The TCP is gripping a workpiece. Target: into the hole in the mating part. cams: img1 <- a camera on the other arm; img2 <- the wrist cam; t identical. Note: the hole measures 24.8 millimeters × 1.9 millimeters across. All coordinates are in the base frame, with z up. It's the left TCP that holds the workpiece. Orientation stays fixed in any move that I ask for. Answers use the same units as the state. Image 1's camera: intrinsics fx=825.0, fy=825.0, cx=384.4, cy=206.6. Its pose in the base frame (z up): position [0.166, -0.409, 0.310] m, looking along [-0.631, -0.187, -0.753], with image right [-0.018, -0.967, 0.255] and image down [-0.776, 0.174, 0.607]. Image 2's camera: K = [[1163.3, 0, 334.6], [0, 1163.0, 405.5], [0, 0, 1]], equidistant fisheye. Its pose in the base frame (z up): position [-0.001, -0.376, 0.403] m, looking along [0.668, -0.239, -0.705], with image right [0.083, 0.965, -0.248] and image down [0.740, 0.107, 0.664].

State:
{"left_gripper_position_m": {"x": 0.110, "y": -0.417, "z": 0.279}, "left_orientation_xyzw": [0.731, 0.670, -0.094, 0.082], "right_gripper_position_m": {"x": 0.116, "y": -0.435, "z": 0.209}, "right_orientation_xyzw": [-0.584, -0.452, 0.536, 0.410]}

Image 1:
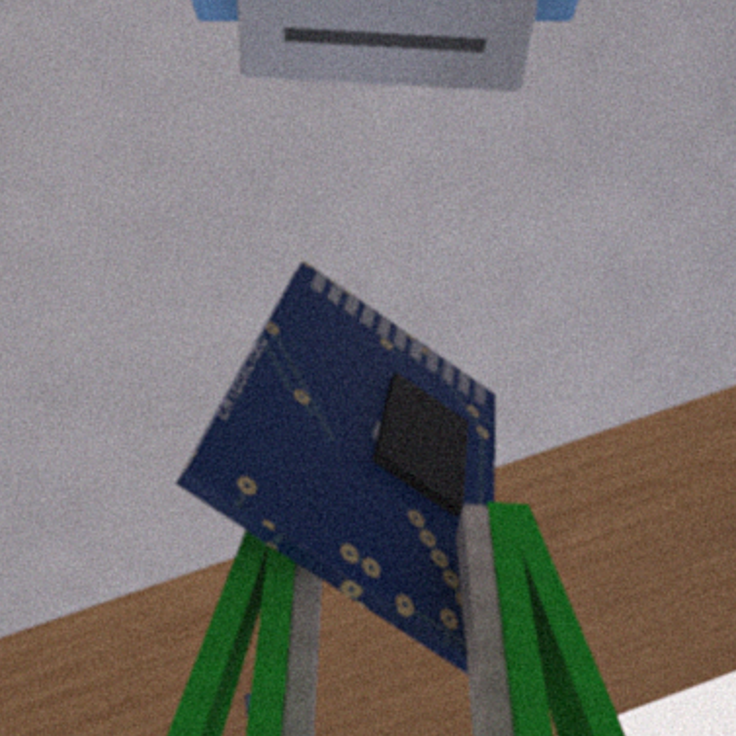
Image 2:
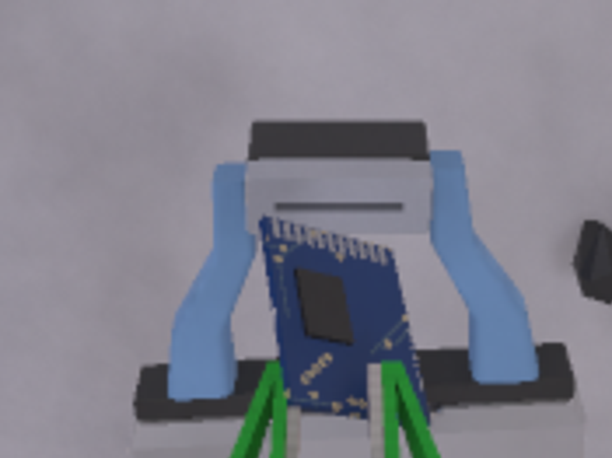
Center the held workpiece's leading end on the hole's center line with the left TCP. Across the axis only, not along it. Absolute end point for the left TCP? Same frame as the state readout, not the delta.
{"x": 0.127, "y": -0.417, "z": 0.278}
